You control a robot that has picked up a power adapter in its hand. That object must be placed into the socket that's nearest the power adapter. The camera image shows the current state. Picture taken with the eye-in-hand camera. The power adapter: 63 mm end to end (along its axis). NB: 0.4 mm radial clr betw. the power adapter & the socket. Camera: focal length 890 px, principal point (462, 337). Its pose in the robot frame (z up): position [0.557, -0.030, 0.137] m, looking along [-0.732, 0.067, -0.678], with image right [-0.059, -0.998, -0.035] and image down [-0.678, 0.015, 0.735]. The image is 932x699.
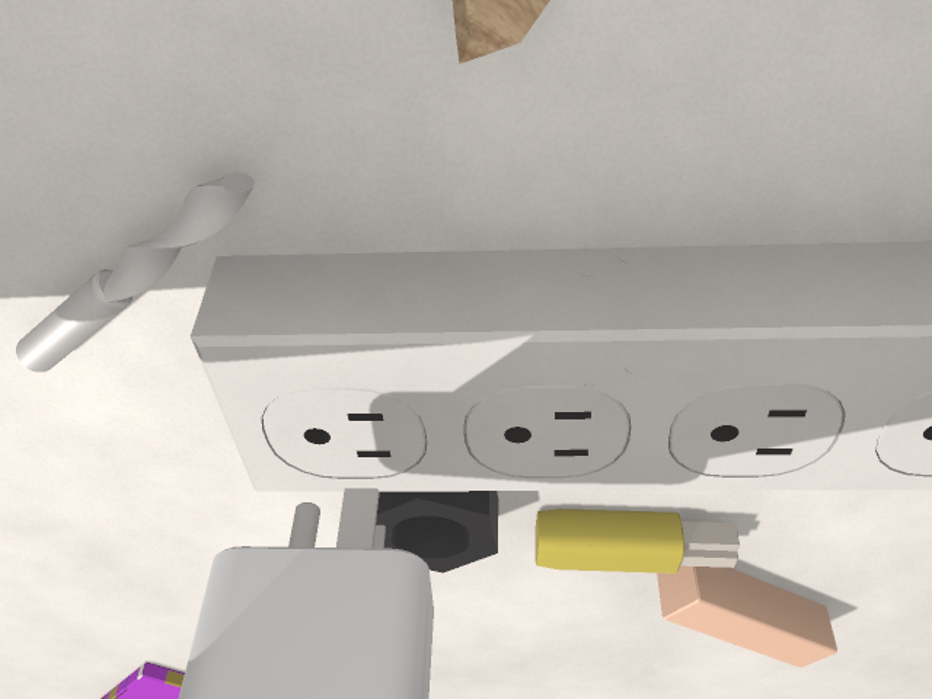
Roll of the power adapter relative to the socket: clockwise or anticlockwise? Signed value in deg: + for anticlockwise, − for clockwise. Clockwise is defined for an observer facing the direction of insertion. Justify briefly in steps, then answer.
Across its tip, its midline runs from (296, 507) to (382, 508)
Matched to the socket, that would run from (296, 507) to (381, 507)
So it's rolled about 2° clockwise
Final answer: -2
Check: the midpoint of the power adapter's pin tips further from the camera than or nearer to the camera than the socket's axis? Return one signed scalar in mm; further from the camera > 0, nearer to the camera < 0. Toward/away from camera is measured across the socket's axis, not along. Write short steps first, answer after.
Tip at (339, 507), socket at (345, 436)
Gap along the axis ≈ 18.8 mm
Pushed straight in, it lands at (351, 428)
Its miss has a component of 8.8 px nearer to the camera
Scale that way ≈ 2.88 px/mm
Offset = 8.8 / 2.88 = 3.1 mm
Final answer: -3.1
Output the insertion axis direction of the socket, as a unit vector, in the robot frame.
[0.00, 0.00, -1.00]
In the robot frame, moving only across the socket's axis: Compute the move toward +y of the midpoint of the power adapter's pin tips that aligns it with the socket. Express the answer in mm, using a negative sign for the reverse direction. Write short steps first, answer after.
Move to the right ≈ -0.9 mm, along [-0.24, -0.97, 0.00]
Move further from the camera ≈ 3.1 mm, along [-0.97, 0.24, 0.00]
y: -0.9 × -0.97 + 3.1 × 0.24 = 1.6 mm
Final answer: 1.6
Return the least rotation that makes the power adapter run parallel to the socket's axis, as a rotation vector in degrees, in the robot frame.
[0, 0, 0]
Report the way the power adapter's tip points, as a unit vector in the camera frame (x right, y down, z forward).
[0.03, -0.73, 0.68]
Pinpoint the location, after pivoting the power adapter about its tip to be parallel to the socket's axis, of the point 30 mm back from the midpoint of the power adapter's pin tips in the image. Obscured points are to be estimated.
(316, 662)
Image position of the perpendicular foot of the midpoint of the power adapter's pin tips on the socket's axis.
(333, 515)
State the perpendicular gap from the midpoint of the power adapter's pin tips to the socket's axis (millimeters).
3.2 mm
